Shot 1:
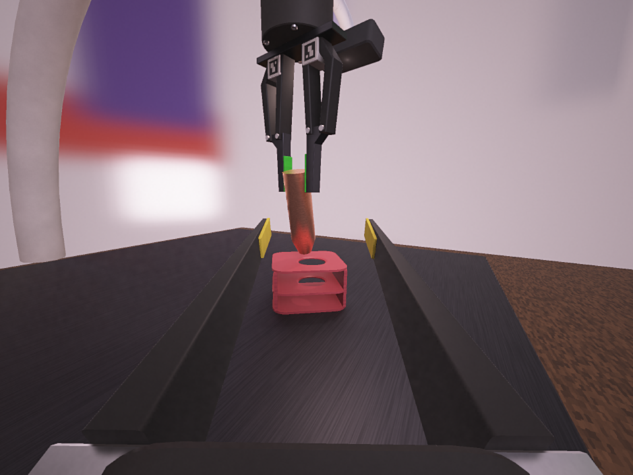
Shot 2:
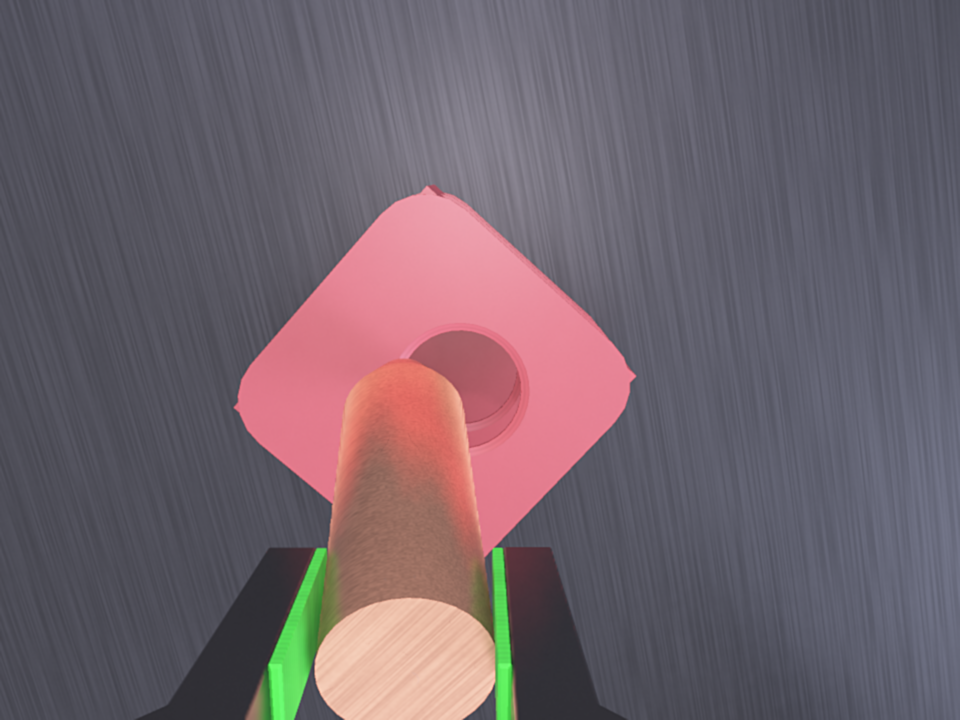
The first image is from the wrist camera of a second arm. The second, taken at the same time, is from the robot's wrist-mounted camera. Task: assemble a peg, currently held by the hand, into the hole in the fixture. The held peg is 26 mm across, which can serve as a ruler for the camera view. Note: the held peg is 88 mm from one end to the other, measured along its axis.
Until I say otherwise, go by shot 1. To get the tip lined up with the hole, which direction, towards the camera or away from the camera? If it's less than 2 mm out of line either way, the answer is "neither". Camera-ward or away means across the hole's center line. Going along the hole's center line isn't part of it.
Towards
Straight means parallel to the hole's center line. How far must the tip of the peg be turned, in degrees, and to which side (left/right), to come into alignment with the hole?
6 degrees, left
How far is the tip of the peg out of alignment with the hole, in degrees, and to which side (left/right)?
6 degrees, right
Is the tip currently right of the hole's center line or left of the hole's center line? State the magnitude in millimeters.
7.6 mm left
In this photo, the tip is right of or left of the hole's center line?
Left
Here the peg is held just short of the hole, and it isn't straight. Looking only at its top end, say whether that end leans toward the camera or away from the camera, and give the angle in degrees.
Toward the camera, 14°
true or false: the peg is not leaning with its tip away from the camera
false
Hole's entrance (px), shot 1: (312, 260)
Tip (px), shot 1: (305, 251)
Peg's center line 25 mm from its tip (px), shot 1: (302, 230)
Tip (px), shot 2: (403, 384)
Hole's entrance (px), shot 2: (460, 391)
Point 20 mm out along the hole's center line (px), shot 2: (458, 413)
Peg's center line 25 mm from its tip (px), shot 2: (404, 440)
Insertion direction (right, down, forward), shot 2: [0.00, -0.21, 0.98]
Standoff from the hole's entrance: 7.4 mm
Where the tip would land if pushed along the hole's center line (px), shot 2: (405, 377)
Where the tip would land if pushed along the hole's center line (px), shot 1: (305, 257)
